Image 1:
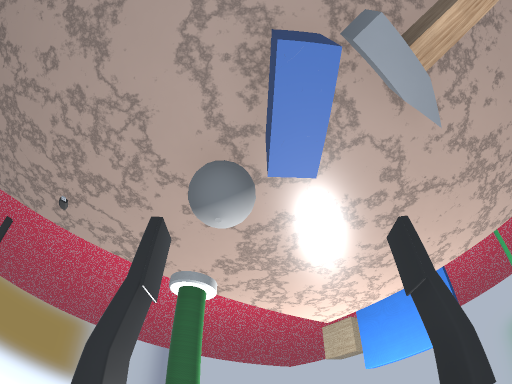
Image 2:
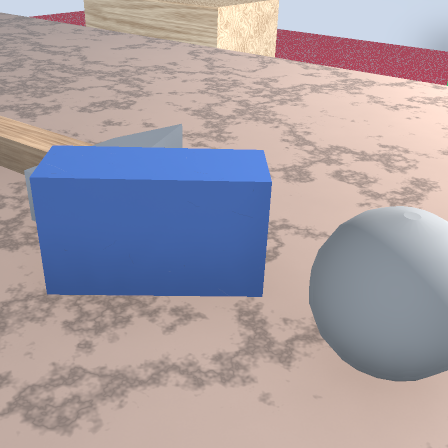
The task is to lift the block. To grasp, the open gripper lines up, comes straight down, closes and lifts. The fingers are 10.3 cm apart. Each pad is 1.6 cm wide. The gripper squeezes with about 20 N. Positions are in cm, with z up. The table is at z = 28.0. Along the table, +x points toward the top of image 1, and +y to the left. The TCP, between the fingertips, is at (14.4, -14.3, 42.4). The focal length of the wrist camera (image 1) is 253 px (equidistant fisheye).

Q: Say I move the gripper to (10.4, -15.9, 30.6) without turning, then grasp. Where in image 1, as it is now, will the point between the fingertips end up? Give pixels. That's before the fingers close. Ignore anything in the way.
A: (288, 153)

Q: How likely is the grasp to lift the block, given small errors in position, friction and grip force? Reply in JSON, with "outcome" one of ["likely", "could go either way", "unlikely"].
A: {"outcome": "likely"}

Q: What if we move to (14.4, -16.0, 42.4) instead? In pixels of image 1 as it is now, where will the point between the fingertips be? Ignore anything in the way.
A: (324, 229)

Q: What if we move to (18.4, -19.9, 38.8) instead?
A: (397, 115)
